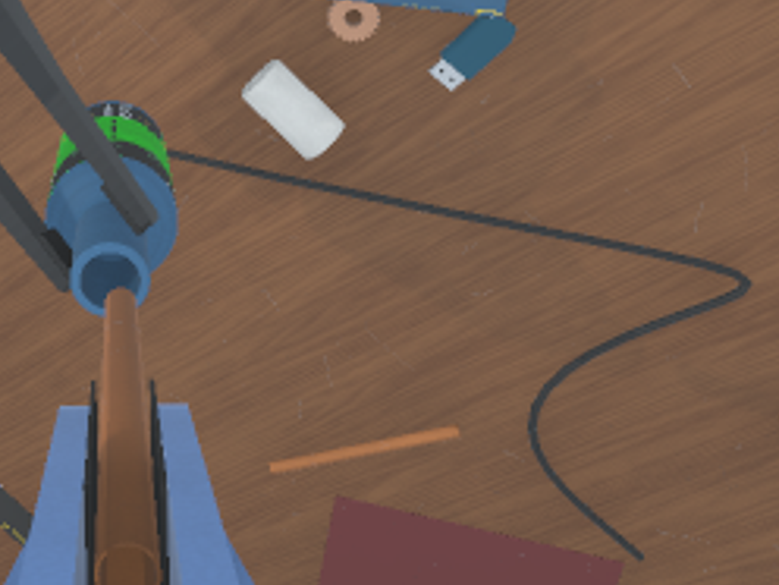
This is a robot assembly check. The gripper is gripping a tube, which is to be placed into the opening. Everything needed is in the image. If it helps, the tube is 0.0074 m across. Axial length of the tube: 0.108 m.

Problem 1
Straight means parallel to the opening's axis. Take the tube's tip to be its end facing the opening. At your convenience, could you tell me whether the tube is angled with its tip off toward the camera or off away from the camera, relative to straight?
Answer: Away
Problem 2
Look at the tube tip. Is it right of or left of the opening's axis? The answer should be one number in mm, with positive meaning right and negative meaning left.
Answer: +2.6
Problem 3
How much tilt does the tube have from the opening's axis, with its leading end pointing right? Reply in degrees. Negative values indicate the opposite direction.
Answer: 0
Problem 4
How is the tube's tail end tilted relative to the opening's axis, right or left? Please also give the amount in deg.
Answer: 0 degrees
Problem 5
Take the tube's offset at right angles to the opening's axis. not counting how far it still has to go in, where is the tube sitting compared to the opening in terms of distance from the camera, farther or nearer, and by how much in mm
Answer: nearer, 2.9 mm
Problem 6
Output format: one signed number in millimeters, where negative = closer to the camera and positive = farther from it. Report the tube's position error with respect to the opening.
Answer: -2.9
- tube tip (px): [120, 303]
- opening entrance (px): [110, 281]
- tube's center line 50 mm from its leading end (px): [122, 382]
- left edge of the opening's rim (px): [79, 280]
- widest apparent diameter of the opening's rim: 61 px
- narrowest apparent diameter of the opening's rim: 56 px
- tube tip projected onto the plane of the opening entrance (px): [120, 270]
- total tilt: 11 degrees
